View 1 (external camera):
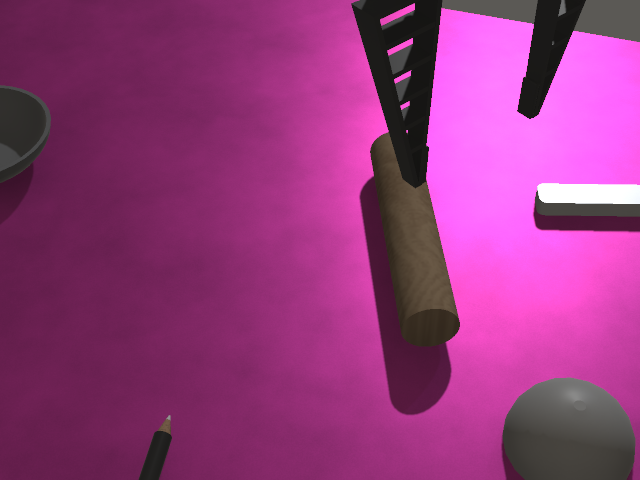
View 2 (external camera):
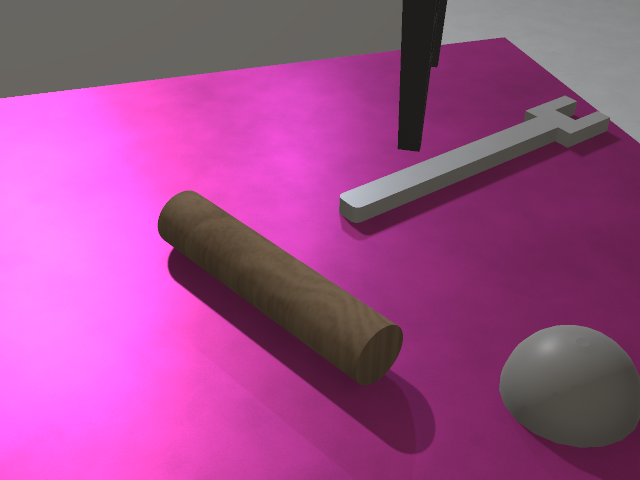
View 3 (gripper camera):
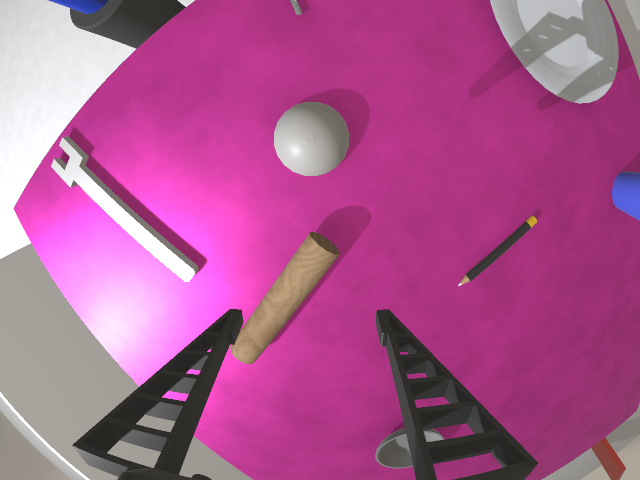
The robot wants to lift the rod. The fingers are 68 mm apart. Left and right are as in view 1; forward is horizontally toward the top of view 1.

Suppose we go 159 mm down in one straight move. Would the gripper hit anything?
Yes.
